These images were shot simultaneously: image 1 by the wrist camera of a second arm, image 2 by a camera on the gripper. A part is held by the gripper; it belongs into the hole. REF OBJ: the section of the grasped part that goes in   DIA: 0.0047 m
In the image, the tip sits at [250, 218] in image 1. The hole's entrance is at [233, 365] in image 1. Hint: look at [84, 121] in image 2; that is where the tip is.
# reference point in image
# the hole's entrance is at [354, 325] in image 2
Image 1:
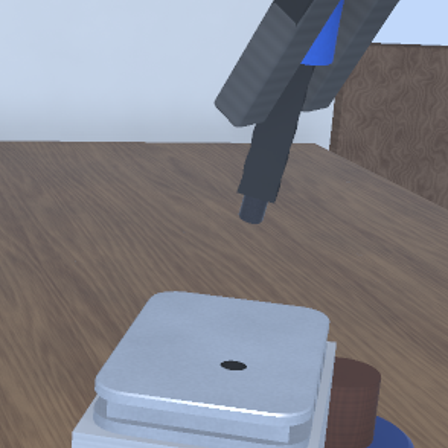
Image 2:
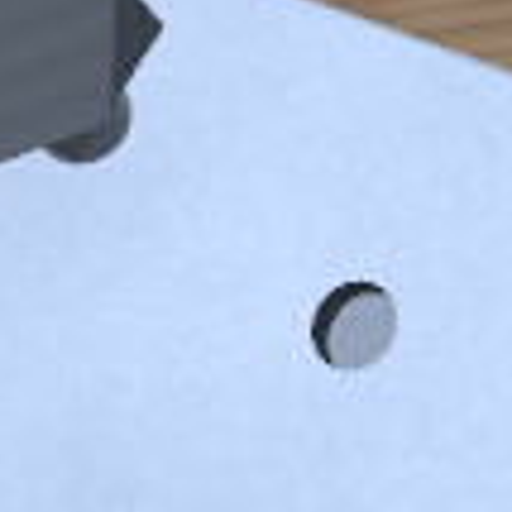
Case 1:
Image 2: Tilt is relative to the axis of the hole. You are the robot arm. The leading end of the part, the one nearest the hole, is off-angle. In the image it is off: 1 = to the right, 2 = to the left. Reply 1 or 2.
2

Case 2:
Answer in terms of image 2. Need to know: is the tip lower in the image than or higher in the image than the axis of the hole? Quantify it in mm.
higher, 1.0 mm

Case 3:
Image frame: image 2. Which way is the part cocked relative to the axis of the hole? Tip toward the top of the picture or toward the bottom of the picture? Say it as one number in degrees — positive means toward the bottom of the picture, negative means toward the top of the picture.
3
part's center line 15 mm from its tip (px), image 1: [270, 146]
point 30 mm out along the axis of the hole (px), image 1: [247, 217]
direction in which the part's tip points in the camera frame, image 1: [-0.22, 0.86, 0.46]
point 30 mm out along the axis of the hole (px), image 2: [89, 135]
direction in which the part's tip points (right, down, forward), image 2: [0.30, 0.45, 0.84]
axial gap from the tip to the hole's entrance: 29.7 mm
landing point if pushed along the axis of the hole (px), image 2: [345, 310]
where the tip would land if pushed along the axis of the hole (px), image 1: [237, 364]
